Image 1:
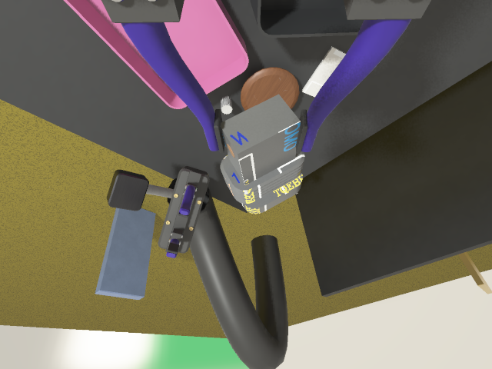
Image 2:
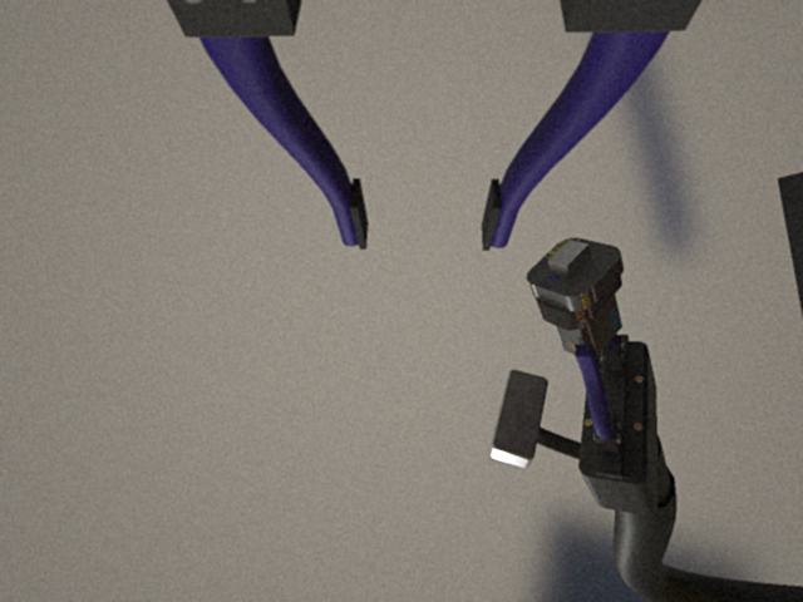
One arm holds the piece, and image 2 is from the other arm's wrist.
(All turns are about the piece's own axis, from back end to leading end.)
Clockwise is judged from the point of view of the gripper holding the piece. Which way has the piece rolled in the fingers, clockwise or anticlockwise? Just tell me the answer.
Anticlockwise
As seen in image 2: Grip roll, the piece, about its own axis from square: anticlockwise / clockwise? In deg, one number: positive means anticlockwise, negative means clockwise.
-30
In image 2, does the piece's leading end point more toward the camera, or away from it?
Toward
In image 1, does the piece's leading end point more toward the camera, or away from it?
Away
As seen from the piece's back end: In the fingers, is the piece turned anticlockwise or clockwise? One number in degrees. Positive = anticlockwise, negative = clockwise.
30
